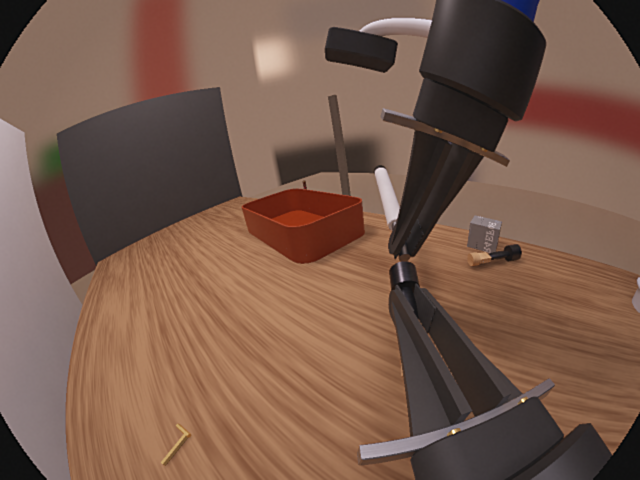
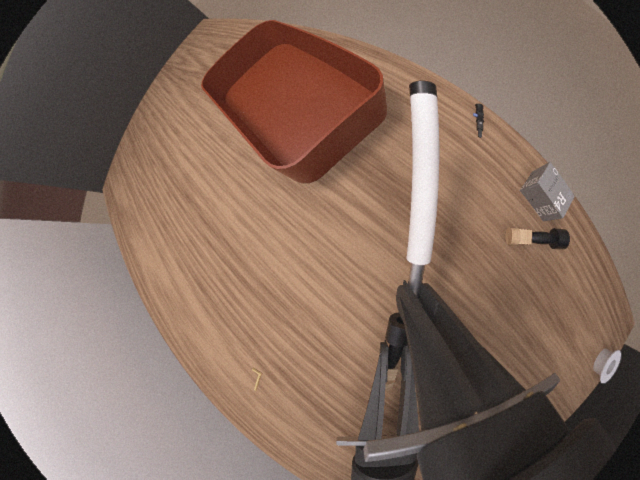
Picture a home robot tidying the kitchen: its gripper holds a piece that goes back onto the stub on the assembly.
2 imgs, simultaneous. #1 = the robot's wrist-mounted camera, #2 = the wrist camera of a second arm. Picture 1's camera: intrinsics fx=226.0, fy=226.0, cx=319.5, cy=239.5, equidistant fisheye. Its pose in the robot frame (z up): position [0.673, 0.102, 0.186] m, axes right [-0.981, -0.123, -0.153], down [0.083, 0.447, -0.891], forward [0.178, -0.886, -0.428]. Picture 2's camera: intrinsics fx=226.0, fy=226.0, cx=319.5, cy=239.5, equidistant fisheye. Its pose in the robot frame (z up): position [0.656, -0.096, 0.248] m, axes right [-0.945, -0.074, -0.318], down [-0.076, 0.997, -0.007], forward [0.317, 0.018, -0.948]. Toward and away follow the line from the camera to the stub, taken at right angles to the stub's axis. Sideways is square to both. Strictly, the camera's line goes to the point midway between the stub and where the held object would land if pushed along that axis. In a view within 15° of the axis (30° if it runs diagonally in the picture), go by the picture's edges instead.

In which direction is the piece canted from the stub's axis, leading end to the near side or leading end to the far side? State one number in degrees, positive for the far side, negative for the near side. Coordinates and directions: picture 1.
2

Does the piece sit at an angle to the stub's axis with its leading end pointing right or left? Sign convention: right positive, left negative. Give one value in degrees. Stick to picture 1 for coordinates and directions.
1
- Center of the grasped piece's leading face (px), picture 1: (402, 270)
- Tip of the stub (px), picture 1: (404, 258)
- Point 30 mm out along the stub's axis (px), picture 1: (411, 290)
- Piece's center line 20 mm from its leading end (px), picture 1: (406, 292)
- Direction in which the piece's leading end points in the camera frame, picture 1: [0.10, -0.69, 0.72]
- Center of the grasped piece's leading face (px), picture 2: (402, 320)
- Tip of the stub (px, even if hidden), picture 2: (409, 310)
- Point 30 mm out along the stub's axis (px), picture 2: (402, 341)
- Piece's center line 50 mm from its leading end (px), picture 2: (390, 365)
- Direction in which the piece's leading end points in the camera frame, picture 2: [0.01, -0.95, -0.30]
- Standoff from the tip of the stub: 10.2 mm
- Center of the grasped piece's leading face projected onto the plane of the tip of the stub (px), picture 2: (405, 308)
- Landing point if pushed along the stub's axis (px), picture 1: (400, 259)
